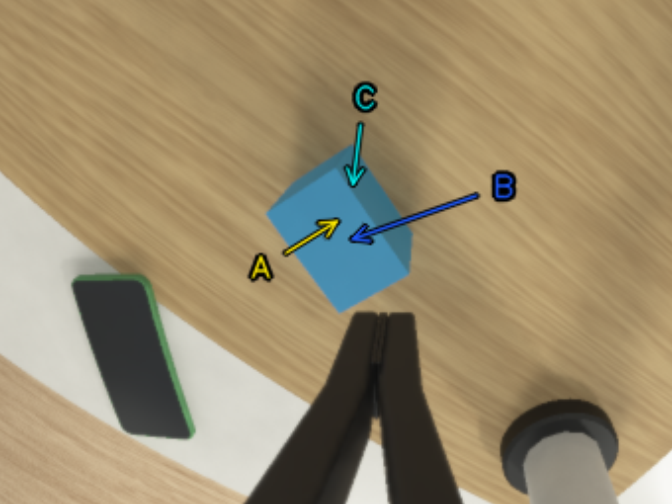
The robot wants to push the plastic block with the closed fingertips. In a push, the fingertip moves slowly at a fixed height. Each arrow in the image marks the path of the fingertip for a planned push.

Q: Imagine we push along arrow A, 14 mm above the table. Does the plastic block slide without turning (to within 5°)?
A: Yes
